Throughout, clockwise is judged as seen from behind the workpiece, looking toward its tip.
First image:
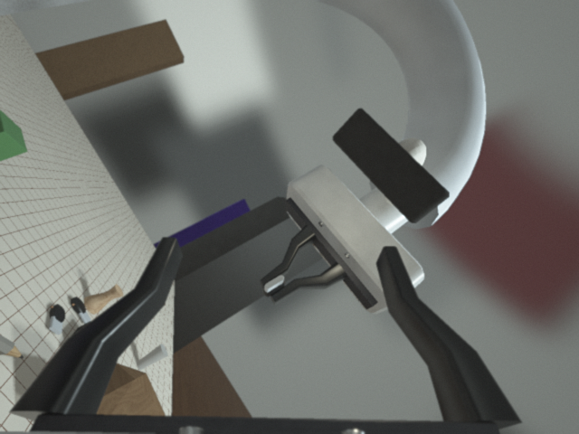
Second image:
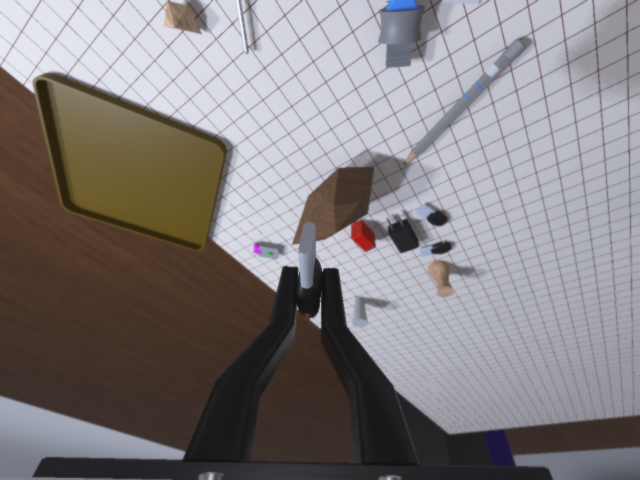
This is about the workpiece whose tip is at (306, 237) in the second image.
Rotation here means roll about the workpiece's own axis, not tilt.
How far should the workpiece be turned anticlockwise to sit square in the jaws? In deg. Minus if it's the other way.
-4

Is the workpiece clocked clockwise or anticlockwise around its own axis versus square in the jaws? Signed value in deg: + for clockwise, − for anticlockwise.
-4

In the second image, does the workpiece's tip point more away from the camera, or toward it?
toward
